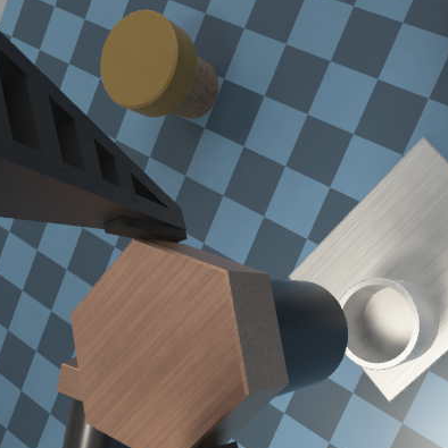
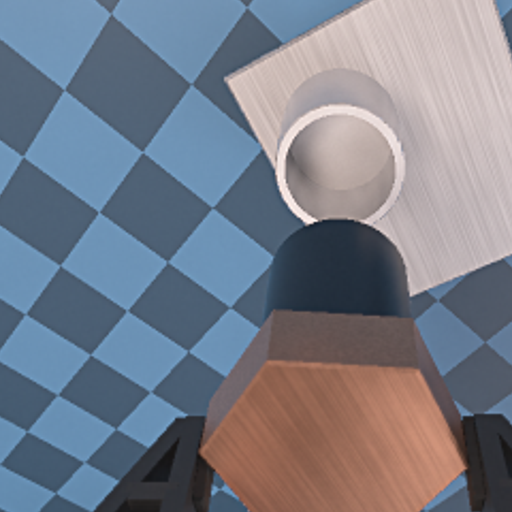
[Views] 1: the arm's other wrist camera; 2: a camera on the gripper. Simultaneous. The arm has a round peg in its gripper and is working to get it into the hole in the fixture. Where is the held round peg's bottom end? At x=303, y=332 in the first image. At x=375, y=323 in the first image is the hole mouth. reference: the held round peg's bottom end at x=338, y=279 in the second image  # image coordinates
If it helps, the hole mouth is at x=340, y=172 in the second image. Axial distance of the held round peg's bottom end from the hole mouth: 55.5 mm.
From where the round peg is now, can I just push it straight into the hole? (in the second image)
Yes. It's lined up and straight, so push it straight in.
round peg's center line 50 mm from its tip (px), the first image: x=174, y=348
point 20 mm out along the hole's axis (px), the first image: x=354, y=326
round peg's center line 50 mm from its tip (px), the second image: x=335, y=437
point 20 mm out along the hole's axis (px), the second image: x=339, y=205
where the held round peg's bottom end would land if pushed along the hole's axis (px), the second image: x=340, y=171
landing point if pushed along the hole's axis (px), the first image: x=375, y=324
